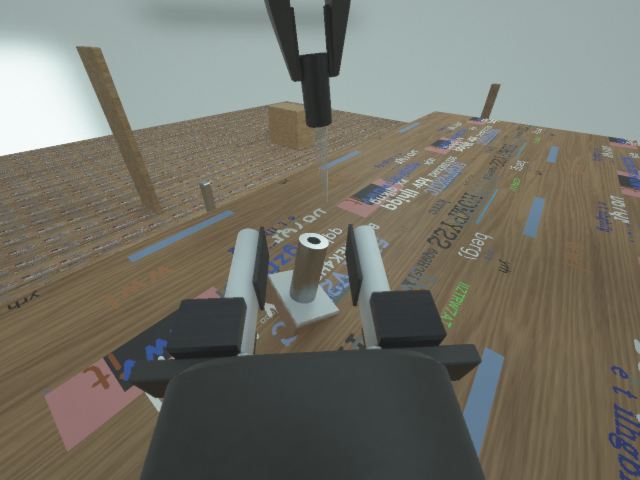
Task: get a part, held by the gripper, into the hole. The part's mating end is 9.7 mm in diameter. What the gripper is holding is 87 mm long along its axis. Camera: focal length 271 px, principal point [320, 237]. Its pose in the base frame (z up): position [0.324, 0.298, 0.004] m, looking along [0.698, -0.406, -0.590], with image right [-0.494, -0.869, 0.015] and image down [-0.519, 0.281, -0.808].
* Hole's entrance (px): [313, 240]
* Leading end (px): [326, 202]
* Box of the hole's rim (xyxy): [307, 236, 320, 244]
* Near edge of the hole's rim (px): [313, 244]
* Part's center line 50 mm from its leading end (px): [319, 127]
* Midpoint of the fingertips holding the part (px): [315, 79]
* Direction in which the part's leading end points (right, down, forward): [0.10, 0.83, 0.54]
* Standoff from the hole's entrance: 37.7 mm
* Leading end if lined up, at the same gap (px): [323, 197]
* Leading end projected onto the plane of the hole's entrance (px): [316, 246]
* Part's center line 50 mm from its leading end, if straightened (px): [343, 128]

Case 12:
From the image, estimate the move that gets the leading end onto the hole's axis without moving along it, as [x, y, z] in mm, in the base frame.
[8.1, -1.9, -0.4]

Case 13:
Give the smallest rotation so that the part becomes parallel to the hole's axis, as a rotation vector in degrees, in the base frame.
[16, -6, -1]

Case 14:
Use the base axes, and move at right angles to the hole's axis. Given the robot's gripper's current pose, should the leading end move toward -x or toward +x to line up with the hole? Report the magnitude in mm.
+x, 8.1 mm

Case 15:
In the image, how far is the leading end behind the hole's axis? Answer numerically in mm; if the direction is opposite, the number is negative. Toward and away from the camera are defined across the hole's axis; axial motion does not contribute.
-7.7

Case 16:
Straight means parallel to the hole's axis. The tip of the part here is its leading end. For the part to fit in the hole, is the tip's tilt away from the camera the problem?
Yes

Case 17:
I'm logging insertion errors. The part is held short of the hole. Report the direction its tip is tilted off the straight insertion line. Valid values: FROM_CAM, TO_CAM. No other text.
FROM_CAM
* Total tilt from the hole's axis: 17 degrees
